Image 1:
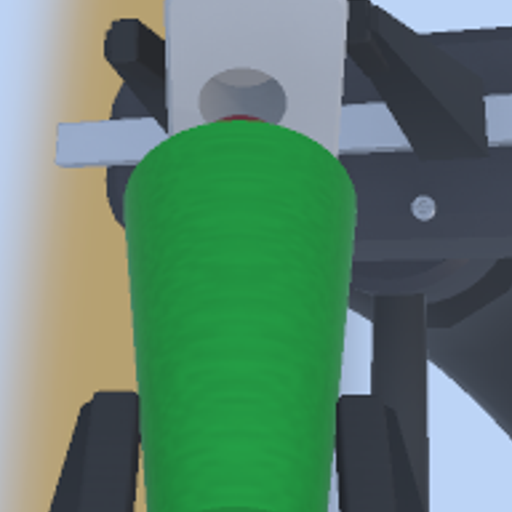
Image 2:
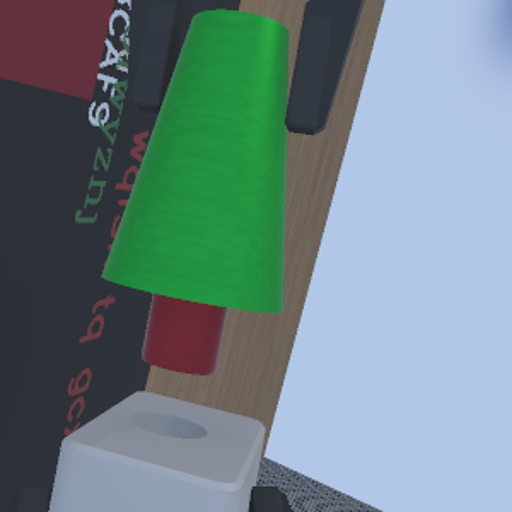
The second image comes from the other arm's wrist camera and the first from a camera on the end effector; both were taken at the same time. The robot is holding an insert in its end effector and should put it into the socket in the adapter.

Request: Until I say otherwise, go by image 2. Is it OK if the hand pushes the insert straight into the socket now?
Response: Yes. It's lined up and straight, so guide it straight in.

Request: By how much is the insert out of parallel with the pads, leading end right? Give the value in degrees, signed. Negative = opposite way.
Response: 0

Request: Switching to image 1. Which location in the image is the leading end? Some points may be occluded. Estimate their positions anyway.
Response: (240, 147)

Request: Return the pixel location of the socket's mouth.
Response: (242, 103)

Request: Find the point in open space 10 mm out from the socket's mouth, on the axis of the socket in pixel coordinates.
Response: (242, 148)

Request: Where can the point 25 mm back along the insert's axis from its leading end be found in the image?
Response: (239, 285)

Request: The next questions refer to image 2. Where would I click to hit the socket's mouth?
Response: (168, 424)

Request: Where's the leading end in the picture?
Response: (178, 365)

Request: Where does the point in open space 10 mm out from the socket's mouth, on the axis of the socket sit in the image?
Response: (179, 365)

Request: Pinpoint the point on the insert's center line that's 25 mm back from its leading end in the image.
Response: (205, 219)

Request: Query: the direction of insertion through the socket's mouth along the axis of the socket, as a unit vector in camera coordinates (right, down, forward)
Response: [-0.18, 0.98, -0.05]

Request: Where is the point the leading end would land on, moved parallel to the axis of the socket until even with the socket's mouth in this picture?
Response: (167, 424)

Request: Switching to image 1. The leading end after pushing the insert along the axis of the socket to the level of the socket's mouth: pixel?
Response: (241, 102)
